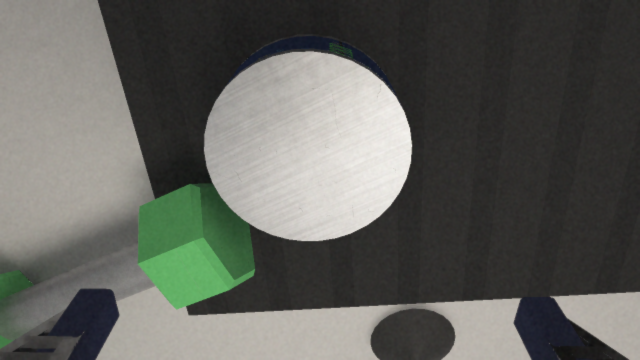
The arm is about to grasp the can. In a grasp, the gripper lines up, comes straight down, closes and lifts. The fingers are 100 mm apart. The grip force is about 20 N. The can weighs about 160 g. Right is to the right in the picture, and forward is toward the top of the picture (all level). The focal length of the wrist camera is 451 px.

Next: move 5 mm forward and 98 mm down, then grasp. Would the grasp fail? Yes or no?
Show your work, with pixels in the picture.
Open fingertips: (205, 136) and (434, 140)
Their height above the table: 21 mm
Way in: clear.
The fingers overlap it by 14 mm from their tips.
Width at the pads: 84 mm
Once gripped, the pads press on it head-on.
Weight: about 160 g
Center of mass: (309, 139), 3 mm horizontally from the middle of where it's gripped
The pads can hold that.
Answer: No
